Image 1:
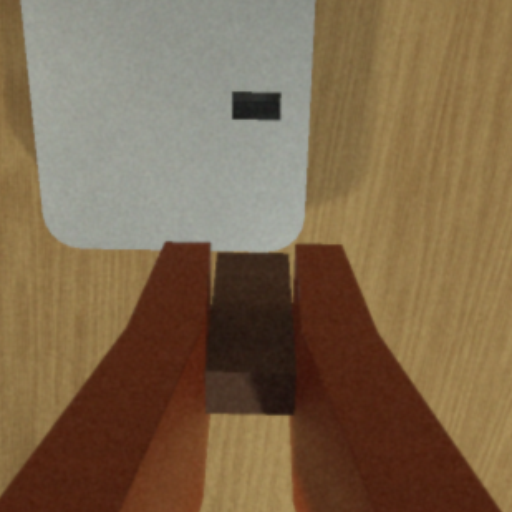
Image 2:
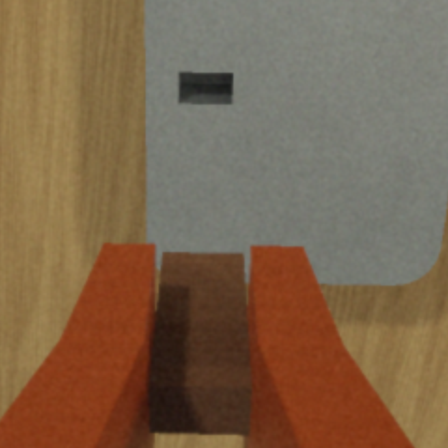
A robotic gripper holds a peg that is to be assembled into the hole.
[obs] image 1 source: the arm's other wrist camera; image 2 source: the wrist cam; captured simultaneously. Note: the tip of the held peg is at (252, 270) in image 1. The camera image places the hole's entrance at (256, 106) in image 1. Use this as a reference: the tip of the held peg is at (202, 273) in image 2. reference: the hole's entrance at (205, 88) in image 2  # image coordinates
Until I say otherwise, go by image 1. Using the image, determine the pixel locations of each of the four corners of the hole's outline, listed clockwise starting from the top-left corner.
(232, 91), (281, 92), (280, 120), (232, 119)
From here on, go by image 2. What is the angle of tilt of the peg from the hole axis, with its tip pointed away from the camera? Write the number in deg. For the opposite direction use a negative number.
0
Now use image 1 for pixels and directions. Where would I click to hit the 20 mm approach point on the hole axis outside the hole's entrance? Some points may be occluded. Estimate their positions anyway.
(256, 135)
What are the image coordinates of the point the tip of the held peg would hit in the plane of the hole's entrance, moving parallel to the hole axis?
(255, 105)
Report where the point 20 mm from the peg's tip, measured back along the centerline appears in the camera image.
(251, 344)
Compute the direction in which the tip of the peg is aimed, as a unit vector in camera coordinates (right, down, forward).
[0.04, -0.51, 0.86]
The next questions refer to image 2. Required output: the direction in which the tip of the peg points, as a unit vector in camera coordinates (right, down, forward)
[0.04, -0.51, 0.86]
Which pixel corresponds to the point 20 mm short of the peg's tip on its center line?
(200, 355)
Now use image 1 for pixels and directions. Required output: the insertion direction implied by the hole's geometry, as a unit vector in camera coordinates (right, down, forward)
[0.04, -0.51, 0.86]
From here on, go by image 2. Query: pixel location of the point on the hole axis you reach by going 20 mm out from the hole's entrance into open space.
(204, 121)
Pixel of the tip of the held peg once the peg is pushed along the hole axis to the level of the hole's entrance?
(206, 88)
